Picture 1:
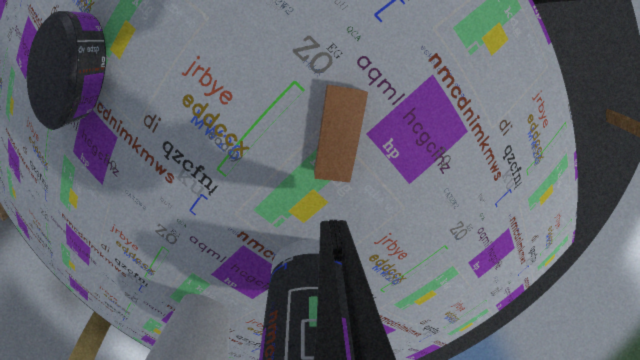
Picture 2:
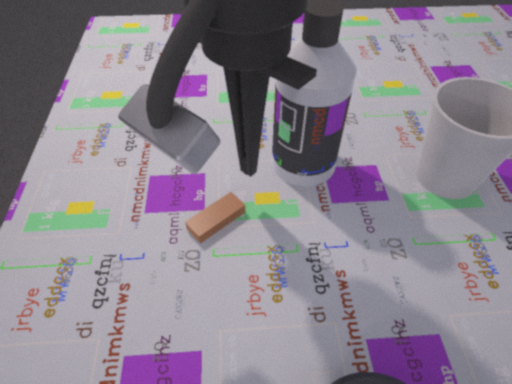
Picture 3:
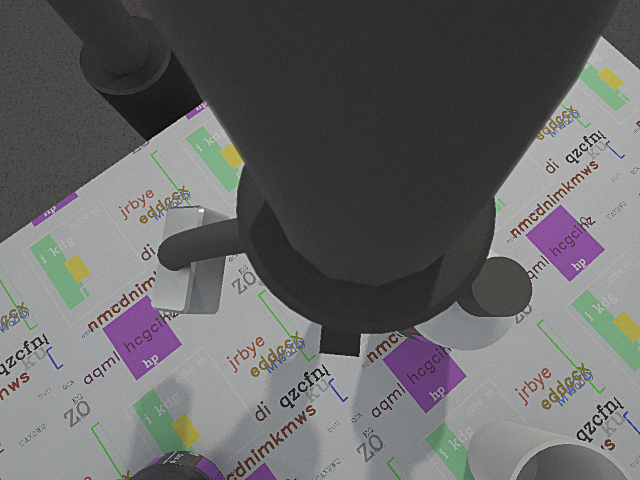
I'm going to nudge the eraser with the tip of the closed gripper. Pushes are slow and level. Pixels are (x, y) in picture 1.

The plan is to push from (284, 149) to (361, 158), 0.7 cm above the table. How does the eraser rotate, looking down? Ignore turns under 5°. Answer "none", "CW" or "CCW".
CCW
